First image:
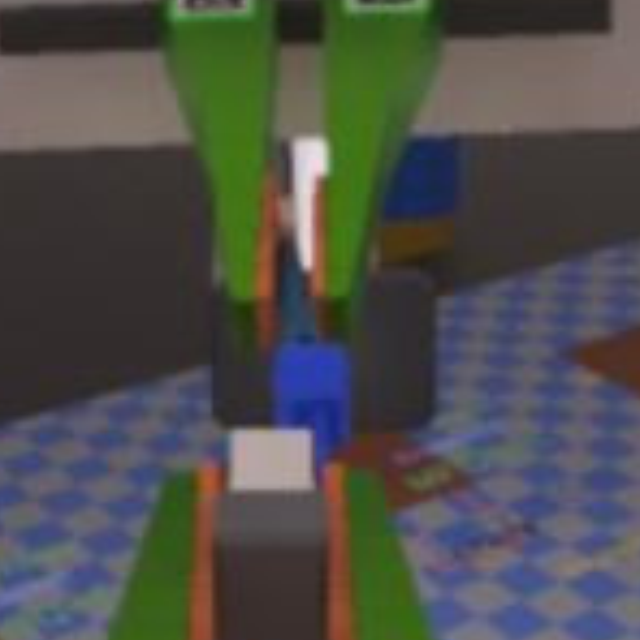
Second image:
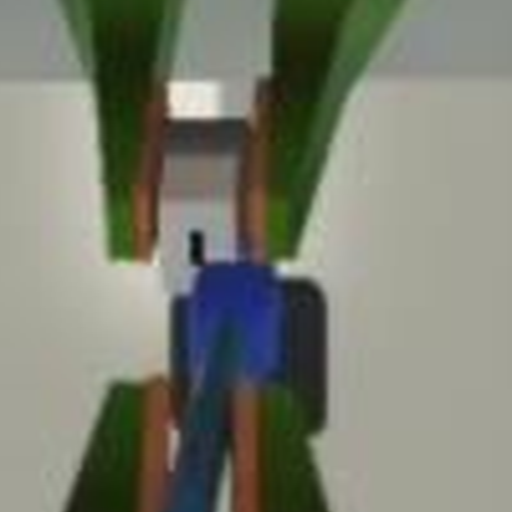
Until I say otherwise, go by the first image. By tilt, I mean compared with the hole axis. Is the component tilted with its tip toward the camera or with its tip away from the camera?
It's tilted 6° with its tip toward the camera.

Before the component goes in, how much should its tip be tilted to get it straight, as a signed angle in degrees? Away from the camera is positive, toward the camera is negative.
+6°

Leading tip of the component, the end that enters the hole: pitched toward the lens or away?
Toward the lens

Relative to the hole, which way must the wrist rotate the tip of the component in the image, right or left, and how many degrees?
Left, 3 degrees

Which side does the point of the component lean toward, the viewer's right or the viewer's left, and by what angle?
The viewer's right, 3°

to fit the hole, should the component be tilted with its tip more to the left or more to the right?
left

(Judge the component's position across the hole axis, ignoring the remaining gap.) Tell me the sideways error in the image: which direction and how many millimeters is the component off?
Right, 7 mm
